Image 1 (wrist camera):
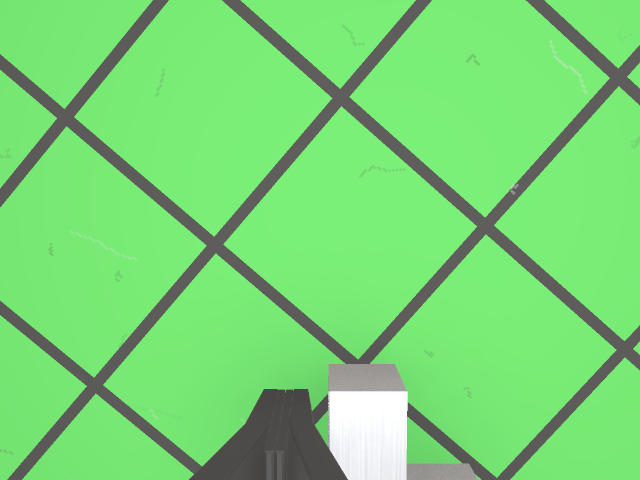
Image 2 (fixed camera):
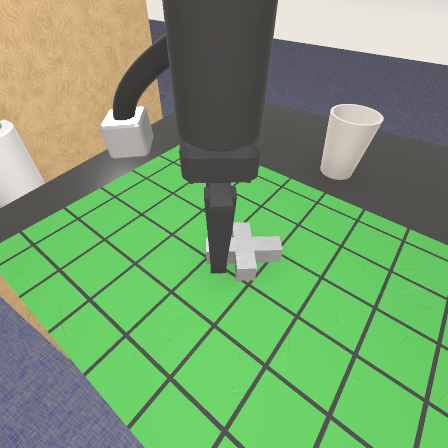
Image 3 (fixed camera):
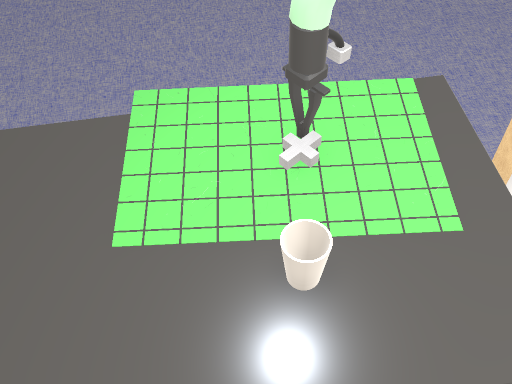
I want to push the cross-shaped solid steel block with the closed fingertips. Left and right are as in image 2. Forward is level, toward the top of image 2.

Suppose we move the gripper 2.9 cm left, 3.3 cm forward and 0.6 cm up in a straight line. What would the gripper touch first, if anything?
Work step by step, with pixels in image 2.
Path of the gripper's tip: [218, 268] to [193, 240]
Height above the table: 0.9 cm to 1.4 cm
After 0.6 cm, a finger hits the cross-shaped solid steel block at [207, 251].
Answer: The cross-shaped solid steel block
